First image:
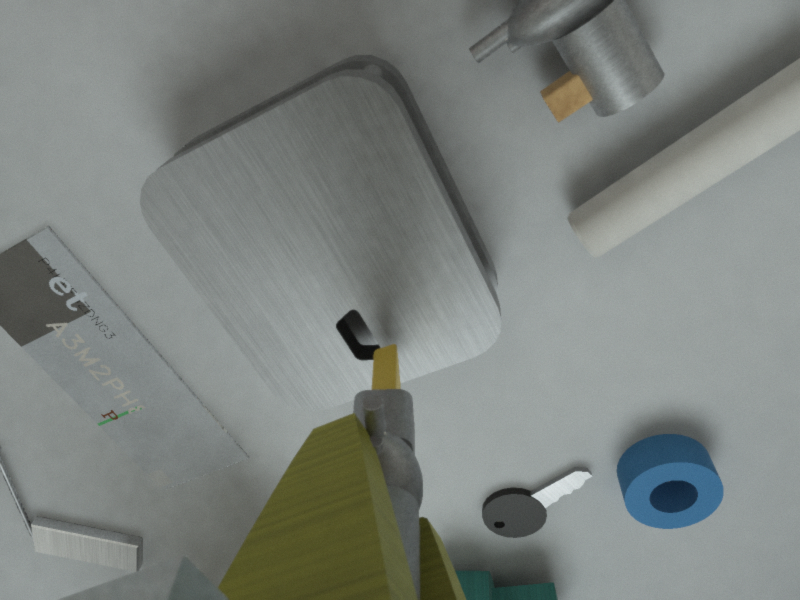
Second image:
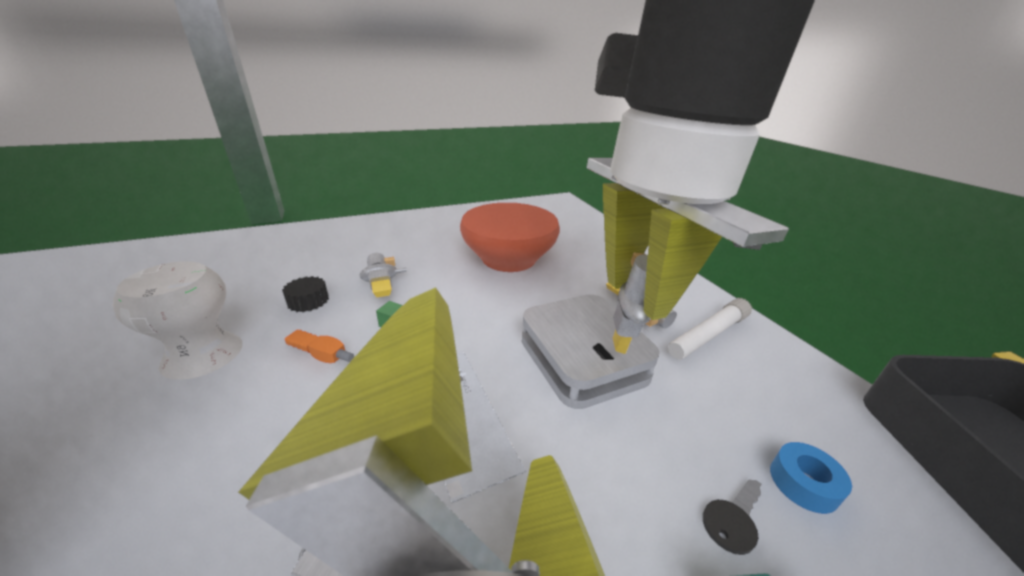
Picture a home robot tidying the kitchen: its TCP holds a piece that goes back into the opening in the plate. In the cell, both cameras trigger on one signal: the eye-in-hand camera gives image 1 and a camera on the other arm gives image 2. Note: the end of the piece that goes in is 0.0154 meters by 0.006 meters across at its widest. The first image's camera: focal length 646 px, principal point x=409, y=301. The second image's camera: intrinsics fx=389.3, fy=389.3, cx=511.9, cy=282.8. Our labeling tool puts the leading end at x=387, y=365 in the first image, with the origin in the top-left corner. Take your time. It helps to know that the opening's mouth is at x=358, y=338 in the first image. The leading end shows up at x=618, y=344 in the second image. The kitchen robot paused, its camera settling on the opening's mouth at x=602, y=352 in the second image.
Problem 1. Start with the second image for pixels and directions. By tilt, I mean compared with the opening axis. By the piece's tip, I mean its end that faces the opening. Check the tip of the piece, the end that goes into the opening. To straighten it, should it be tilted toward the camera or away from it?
Toward the camera
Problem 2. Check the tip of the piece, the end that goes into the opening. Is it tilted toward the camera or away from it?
Away from it
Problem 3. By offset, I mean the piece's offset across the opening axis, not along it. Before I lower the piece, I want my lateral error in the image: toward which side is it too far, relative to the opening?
The right.
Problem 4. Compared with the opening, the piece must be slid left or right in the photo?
Left
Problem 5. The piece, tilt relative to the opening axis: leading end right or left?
Left
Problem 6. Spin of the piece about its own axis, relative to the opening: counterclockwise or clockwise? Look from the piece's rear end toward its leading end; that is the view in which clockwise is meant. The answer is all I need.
Clockwise
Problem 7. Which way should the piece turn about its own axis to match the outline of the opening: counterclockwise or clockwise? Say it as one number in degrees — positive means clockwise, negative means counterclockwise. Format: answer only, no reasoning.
-24
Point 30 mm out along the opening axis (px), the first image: x=341, y=412
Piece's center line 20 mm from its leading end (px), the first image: x=384, y=425
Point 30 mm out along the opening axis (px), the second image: x=609, y=314
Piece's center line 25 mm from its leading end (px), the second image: x=629, y=316
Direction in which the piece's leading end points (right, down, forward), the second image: [-0.09, 0.77, 0.64]
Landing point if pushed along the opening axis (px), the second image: x=616, y=355
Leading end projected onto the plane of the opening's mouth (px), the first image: x=390, y=345
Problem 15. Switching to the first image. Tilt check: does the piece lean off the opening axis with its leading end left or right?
Left
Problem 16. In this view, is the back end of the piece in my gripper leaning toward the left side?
No
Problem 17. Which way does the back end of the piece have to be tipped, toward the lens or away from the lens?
Toward the lens
